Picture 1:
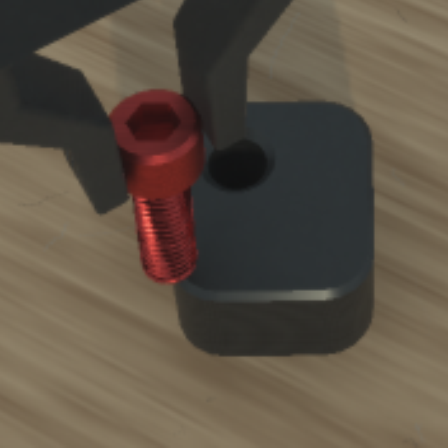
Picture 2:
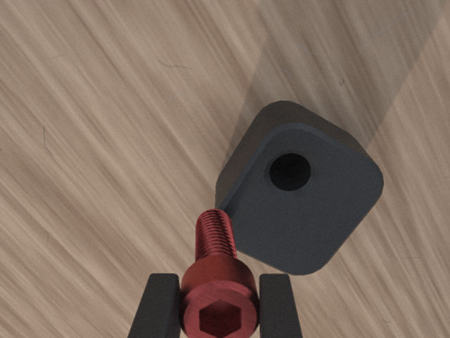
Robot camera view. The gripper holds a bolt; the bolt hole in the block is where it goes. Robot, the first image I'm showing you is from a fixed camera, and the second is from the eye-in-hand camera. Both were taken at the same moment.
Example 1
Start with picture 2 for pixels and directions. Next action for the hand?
Swing the bolt's back end 4 deg left and 4 deg farther from the camera, pivoting on its leading end. Move the bolt 26.4 mm right and 13.1 mm closer to the camera. Then push it straight in.
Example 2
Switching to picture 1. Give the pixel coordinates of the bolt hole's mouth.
(237,158)
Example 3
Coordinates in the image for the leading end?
(169,261)
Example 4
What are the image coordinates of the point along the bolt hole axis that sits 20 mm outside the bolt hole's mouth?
(232,108)
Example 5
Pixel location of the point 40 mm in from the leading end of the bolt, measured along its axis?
(155,141)
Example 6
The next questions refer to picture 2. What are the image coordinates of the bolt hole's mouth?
(291,175)
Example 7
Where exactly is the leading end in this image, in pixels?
(213,224)
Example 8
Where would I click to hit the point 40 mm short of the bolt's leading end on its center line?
(219,302)
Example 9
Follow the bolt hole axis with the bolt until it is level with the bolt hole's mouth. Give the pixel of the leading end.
(214,220)
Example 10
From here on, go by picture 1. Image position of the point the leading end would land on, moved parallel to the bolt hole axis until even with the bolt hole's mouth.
(170,266)
